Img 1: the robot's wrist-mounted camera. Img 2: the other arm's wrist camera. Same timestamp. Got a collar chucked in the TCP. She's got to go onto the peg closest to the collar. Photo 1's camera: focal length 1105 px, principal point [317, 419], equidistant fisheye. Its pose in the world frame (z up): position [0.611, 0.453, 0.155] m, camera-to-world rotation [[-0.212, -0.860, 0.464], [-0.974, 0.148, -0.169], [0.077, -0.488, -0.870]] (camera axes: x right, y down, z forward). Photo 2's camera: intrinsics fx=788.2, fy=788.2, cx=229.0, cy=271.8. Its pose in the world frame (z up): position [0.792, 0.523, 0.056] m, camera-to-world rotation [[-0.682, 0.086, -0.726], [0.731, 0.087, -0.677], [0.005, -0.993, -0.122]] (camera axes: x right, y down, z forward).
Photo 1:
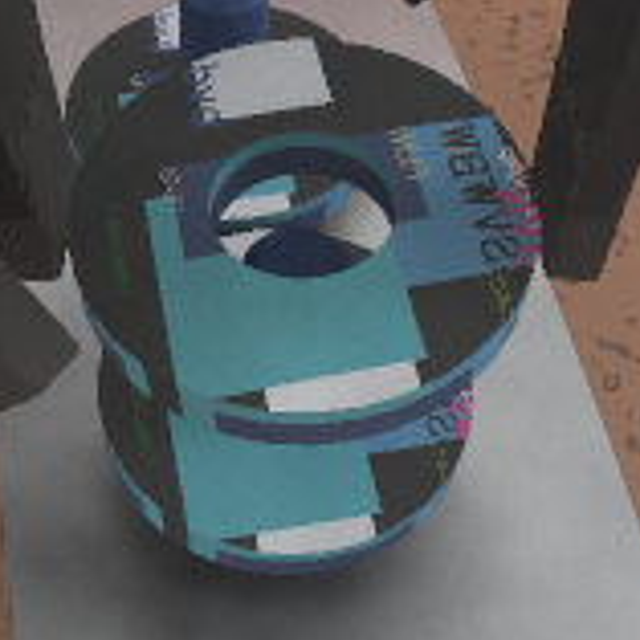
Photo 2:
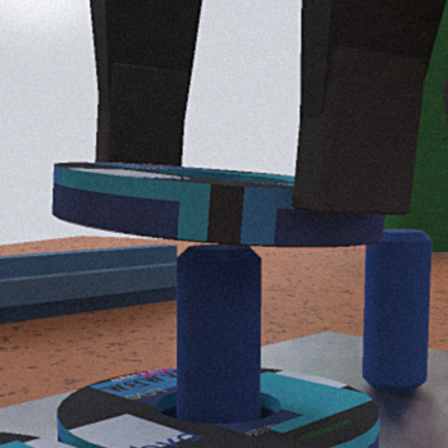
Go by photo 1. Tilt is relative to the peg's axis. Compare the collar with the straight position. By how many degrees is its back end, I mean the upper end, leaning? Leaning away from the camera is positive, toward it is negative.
-2°

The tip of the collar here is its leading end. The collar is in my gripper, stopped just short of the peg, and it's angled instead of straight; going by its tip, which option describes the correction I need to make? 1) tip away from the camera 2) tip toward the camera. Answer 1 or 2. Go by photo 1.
2

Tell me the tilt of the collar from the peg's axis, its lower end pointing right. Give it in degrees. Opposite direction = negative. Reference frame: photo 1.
4

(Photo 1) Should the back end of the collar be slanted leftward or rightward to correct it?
It should be slanted rightward.
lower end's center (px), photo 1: [303, 242]
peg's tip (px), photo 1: [299, 262]
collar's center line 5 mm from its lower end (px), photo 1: [303, 217]
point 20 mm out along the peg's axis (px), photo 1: [310, 156]
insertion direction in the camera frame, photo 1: [-0.08, 0.49, 0.87]
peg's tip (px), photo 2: [219, 246]
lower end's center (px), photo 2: [217, 223]
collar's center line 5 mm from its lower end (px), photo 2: [220, 194]
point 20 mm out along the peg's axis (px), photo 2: [219, 130]
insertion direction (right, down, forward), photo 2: [-0.01, 0.99, 0.12]
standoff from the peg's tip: 4.1 mm
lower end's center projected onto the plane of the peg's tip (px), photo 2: [217, 246]
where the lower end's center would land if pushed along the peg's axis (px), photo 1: [301, 262]

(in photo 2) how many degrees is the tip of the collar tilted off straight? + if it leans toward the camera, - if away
-3°

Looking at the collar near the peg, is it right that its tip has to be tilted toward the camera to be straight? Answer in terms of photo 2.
Yes
